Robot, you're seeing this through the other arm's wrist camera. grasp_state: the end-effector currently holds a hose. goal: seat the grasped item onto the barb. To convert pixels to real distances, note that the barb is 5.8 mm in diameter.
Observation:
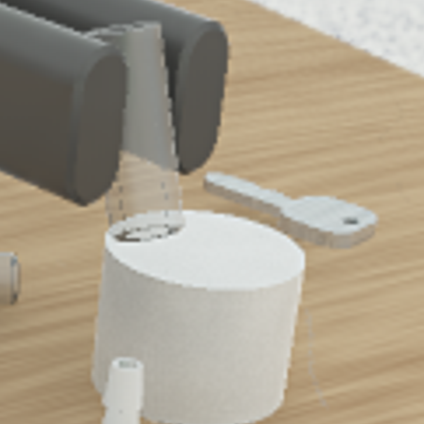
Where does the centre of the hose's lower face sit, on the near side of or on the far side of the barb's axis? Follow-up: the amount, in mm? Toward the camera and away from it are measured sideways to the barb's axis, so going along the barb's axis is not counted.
Near side, 1.3 mm
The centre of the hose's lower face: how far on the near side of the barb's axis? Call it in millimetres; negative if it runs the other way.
1.3
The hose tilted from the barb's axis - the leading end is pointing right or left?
Right
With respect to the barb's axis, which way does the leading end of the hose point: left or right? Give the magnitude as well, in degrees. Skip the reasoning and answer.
Right, 14°
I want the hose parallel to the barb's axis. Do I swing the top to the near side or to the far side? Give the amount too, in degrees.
Near side, 10°
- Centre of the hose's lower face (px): [147, 233]
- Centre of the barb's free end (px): [127, 364]
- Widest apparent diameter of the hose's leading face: 74 px
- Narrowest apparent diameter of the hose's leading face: 14 px
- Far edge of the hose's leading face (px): [149, 225]
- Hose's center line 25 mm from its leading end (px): [123, 43]
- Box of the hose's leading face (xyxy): [110, 224, 184, 242]
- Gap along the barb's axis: 20.3 mm
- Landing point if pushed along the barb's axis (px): [132, 368]
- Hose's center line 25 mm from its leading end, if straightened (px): [168, 49]
